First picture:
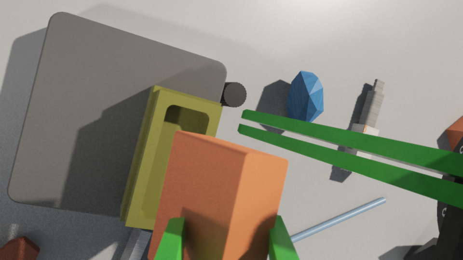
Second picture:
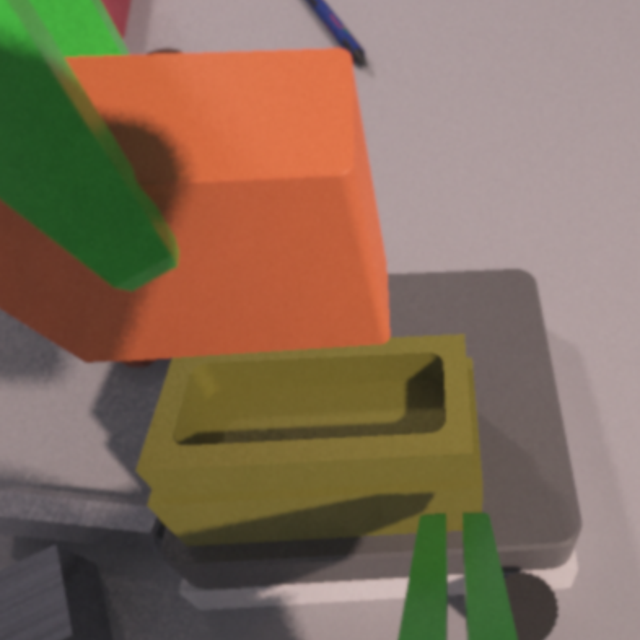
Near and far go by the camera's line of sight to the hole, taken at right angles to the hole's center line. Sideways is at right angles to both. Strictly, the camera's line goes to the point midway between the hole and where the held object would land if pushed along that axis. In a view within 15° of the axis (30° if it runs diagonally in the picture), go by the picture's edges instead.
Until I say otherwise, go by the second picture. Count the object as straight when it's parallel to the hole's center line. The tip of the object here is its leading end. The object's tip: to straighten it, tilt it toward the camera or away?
Toward, by 17°.
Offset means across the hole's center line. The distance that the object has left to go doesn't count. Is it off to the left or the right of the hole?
left
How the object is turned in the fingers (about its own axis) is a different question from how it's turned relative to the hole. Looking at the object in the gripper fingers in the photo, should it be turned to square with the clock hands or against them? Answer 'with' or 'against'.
against
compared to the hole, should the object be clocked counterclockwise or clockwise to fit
clockwise
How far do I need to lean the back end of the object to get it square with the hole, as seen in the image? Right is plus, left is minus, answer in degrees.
6°
